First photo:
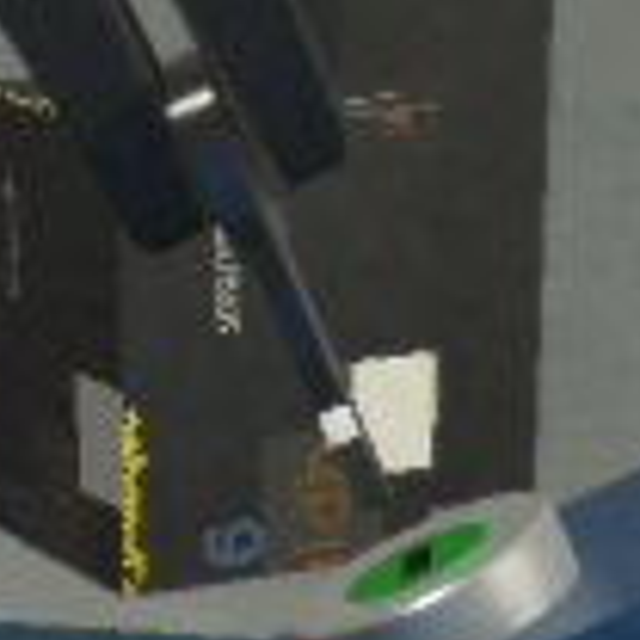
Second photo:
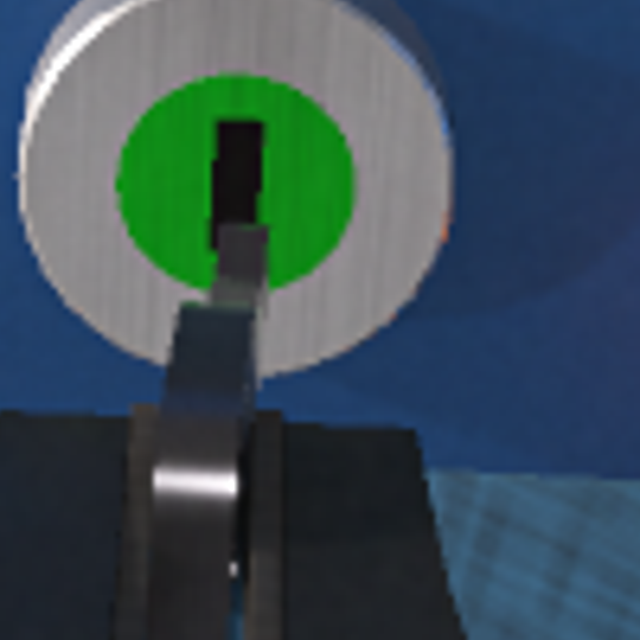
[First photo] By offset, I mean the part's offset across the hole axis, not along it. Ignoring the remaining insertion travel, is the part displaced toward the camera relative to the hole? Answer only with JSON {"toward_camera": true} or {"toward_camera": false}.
{"toward_camera": false}
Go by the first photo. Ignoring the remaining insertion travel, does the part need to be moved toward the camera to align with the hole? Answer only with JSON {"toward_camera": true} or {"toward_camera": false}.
{"toward_camera": true}
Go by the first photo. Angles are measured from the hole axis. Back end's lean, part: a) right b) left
a
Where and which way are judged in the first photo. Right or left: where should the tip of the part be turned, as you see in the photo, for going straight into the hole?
right
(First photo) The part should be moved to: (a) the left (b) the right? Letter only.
b
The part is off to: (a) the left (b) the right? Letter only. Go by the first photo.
a
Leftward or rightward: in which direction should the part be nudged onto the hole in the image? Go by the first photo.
Rightward
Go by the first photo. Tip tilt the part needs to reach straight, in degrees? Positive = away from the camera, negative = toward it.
-3.4°
